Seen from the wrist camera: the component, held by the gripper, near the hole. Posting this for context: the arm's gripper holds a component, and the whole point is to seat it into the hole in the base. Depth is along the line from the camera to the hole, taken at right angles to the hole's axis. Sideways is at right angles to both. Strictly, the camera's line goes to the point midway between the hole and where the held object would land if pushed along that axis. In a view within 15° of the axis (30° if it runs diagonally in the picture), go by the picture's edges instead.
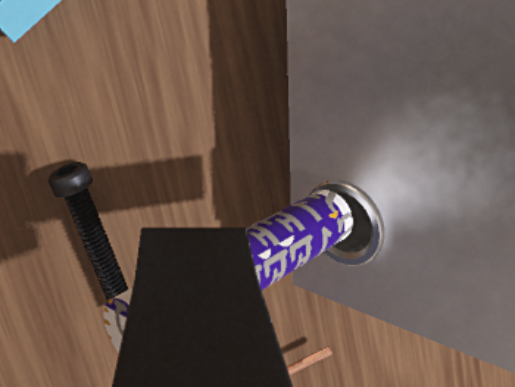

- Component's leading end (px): (329, 215)
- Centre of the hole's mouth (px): (340, 224)
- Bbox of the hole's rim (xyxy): [314, 194, 368, 254]
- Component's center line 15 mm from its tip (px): (295, 234)
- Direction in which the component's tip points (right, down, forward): [0.72, -0.25, 0.65]
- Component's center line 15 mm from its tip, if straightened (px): (295, 235)
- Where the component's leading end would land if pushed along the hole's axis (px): (334, 212)
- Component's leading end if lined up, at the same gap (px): (335, 227)
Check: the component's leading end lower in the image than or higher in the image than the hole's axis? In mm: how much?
Higher, 3.6 mm
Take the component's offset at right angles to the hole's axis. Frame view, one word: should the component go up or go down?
down
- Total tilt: 1 deg
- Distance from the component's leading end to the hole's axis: 3.7 mm
